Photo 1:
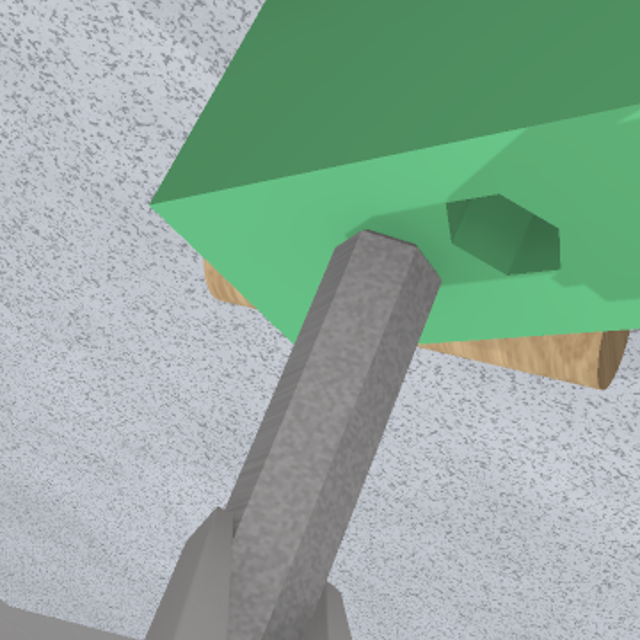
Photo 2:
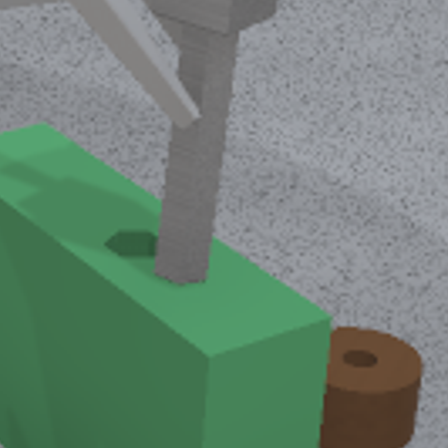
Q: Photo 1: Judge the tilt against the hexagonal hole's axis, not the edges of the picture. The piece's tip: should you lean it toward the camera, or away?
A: away

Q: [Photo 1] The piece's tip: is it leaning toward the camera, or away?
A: toward

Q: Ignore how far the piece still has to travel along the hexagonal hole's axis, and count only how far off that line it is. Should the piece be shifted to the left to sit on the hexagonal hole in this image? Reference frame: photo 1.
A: No

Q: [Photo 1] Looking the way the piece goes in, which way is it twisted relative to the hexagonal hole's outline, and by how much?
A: Counterclockwise, 20°

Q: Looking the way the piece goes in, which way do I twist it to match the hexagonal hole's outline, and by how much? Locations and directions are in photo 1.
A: Clockwise, 20°

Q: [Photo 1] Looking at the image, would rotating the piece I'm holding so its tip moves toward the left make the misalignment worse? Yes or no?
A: Yes

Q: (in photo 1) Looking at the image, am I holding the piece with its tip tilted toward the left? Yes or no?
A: Yes

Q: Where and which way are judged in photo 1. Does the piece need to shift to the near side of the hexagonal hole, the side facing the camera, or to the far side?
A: near

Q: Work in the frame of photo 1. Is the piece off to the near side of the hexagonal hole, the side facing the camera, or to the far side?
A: far
